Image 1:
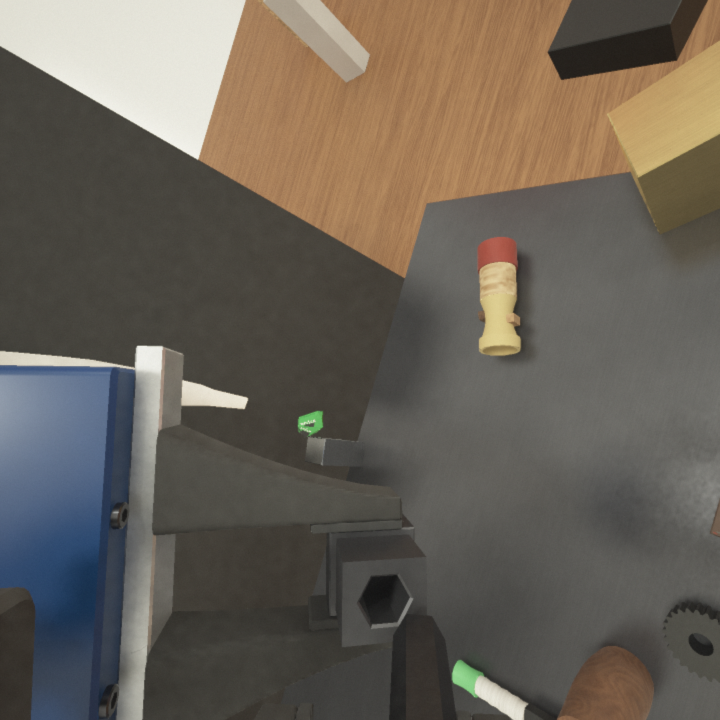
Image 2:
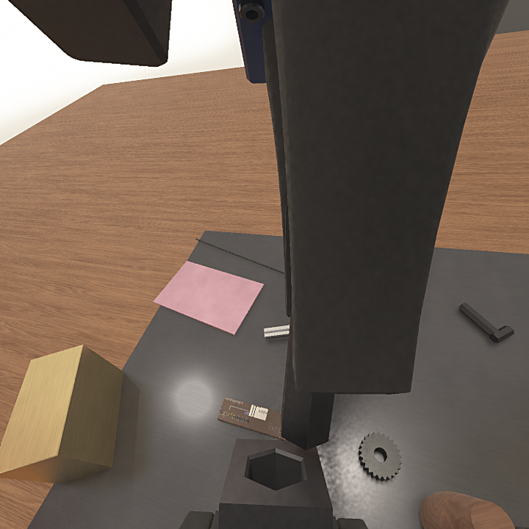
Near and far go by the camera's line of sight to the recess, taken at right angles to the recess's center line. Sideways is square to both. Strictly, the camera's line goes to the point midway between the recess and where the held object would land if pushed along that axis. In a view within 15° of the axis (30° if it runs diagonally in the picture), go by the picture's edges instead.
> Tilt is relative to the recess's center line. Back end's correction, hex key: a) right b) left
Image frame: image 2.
b
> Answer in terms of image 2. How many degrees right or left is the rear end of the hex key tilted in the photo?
5° right.
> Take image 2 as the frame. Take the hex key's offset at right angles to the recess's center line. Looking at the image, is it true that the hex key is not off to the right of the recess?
No
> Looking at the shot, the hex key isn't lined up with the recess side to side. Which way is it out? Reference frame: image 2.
Right
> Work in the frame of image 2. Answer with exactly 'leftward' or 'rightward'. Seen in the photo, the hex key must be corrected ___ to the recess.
leftward
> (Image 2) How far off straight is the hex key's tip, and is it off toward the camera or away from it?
16°, away from the camera
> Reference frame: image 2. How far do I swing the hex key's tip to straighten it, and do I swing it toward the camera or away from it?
16°, toward the camera
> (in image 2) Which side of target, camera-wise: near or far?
Far.
